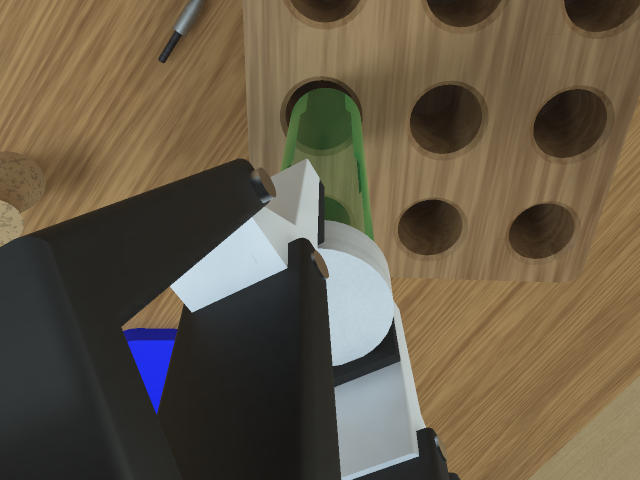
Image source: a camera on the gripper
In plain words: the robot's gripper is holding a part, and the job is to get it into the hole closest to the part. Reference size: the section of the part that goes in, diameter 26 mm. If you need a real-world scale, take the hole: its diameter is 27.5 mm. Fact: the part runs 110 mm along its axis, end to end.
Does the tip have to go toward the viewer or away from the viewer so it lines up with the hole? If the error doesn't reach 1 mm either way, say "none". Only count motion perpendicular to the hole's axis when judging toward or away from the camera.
none
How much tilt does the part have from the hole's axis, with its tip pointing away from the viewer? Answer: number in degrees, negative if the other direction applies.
-1
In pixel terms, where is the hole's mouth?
(321, 117)
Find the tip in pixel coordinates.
(325, 121)
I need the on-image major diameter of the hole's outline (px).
72 px
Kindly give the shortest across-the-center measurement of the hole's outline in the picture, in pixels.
70 px
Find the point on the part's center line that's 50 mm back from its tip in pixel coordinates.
(323, 181)
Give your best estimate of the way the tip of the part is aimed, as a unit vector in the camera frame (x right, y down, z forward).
[0.01, -0.53, 0.85]
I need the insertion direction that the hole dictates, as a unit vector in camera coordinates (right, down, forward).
[0.01, -0.52, 0.86]
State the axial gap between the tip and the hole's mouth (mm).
5 mm
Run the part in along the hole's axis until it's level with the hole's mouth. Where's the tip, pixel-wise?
(325, 117)
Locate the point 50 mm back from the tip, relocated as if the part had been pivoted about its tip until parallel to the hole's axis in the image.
(323, 178)
